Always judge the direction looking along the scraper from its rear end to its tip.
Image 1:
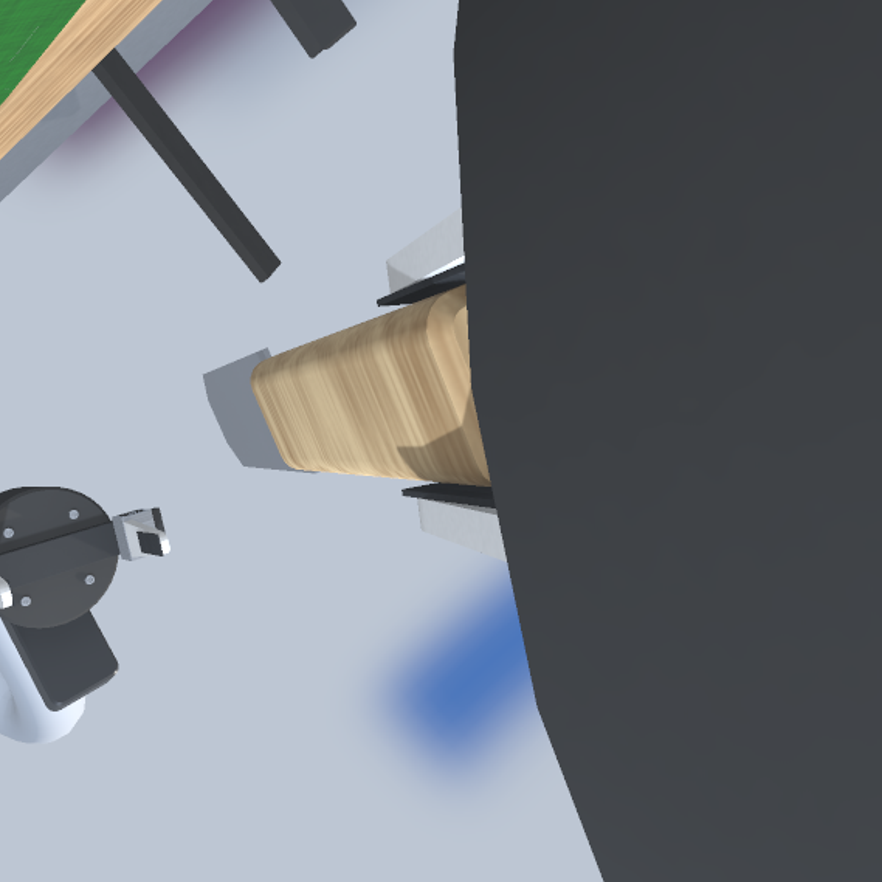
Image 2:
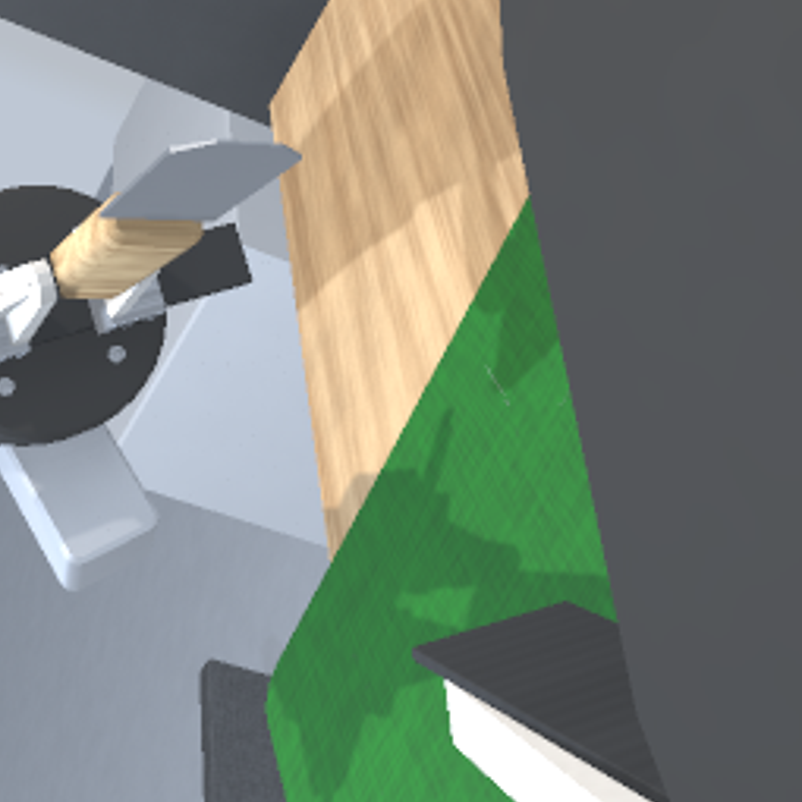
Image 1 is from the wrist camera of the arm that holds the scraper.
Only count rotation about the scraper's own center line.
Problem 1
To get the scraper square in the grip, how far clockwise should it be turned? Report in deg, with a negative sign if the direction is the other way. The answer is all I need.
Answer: 16

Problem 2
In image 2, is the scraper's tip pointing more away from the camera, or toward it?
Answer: toward

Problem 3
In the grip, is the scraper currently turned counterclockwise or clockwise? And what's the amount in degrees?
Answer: counterclockwise, 16 deg
